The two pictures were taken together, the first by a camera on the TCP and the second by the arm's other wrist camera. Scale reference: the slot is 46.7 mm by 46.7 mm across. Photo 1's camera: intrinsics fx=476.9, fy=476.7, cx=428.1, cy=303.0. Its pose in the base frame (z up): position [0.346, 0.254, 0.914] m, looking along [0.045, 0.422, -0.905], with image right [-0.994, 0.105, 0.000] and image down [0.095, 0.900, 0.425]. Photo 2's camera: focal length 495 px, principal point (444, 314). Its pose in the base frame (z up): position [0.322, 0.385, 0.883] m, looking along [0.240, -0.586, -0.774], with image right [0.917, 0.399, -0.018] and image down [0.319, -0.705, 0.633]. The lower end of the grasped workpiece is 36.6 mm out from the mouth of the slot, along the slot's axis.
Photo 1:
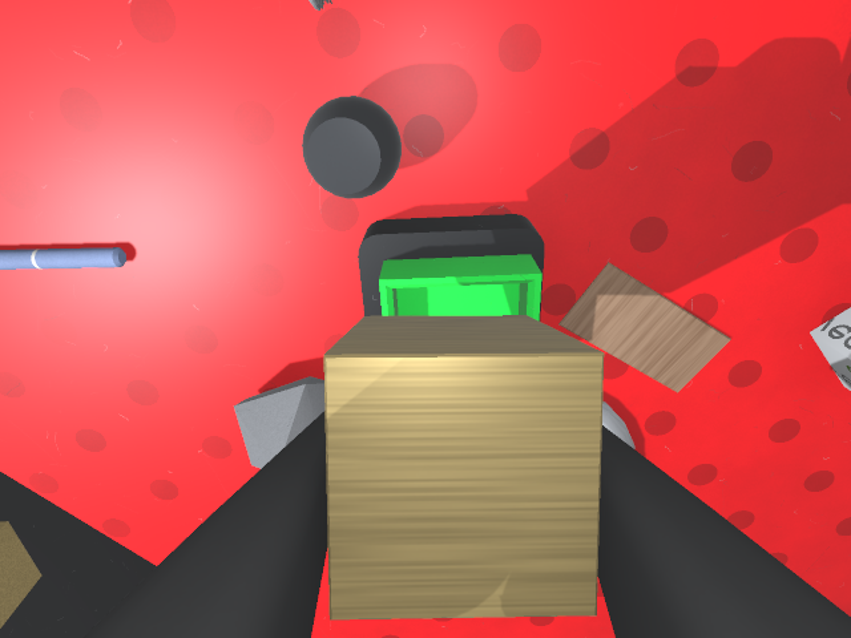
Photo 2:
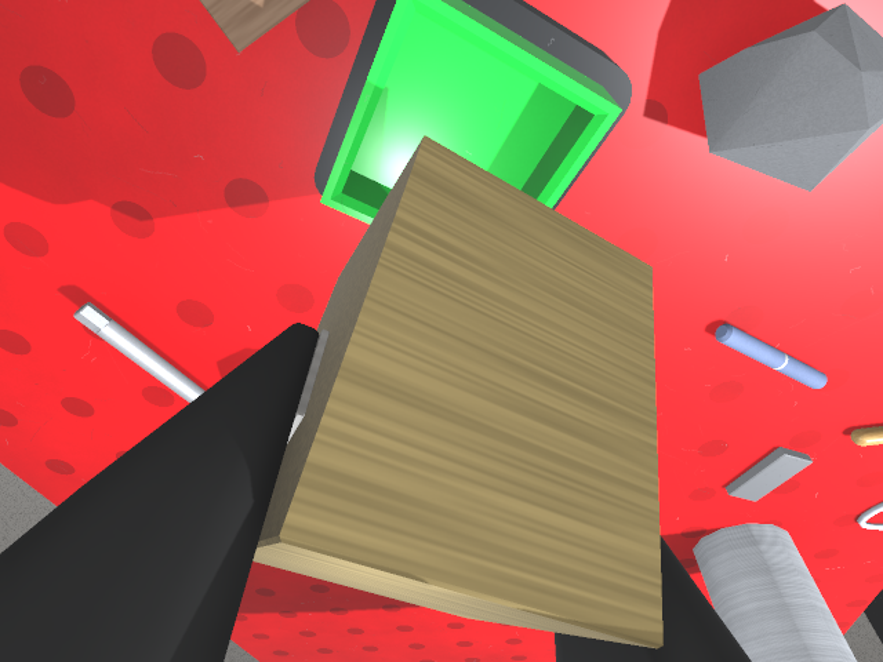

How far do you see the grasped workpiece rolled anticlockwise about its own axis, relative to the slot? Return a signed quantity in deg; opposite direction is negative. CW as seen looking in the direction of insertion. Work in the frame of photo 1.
-2
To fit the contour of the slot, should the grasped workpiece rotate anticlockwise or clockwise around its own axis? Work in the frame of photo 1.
Anticlockwise
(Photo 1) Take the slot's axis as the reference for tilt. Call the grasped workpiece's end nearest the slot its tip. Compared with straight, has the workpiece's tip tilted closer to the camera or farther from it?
Farther from the camera.
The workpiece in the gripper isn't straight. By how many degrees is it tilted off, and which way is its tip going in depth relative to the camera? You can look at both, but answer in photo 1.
20°, tip away from the camera
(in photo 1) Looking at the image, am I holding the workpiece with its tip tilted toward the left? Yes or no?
Yes
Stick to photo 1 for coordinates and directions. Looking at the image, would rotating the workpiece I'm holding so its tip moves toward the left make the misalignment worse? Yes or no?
Yes
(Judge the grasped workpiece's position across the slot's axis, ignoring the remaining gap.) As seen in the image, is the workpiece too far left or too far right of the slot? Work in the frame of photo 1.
Too far left
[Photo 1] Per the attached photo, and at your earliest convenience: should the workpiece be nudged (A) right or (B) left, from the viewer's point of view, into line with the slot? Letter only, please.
A
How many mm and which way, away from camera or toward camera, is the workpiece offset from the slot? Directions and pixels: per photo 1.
6.4 mm toward the camera.
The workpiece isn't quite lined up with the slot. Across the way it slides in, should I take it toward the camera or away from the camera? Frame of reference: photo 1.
away
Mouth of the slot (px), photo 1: (461, 347)
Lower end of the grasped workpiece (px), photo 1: (445, 394)
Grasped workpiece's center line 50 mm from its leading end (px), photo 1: (460, 470)
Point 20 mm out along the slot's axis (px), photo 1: (465, 378)
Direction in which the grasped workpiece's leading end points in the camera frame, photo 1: [-0.02, -0.08, 1.00]
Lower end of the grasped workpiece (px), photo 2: (477, 271)
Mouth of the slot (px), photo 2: (461, 159)
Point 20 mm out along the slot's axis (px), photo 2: (461, 195)
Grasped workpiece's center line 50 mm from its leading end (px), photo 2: (419, 534)
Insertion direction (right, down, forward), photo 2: [0.02, -0.63, 0.77]
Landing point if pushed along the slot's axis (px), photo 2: (472, 190)
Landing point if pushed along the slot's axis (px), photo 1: (442, 333)
